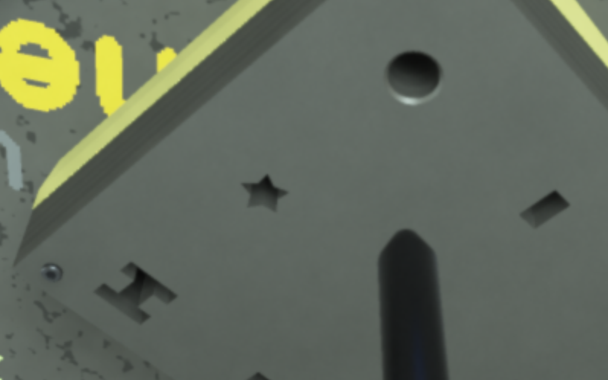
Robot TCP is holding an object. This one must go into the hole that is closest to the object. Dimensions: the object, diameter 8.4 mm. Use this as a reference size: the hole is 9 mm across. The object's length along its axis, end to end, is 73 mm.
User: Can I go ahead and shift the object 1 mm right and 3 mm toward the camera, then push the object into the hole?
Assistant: Not yet. That move goes the wrong way. Tilt the object's tail end 3.1 deg left, pivoting on its tip. Shift the object 1 mm right and 3 mm away from the camera. Then slide it straight in.
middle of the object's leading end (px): [405, 240]
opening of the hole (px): [413, 78]
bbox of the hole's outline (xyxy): [387, 54, 439, 100]
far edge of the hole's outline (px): [413, 100]
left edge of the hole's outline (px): [387, 77]
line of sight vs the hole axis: 31.2 deg
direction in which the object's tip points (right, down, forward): [-0.08, -0.71, 0.70]
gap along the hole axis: 48 mm
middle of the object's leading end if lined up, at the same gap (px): [412, 255]
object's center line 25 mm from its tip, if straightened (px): [404, 363]
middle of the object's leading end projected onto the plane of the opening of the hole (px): [408, 63]
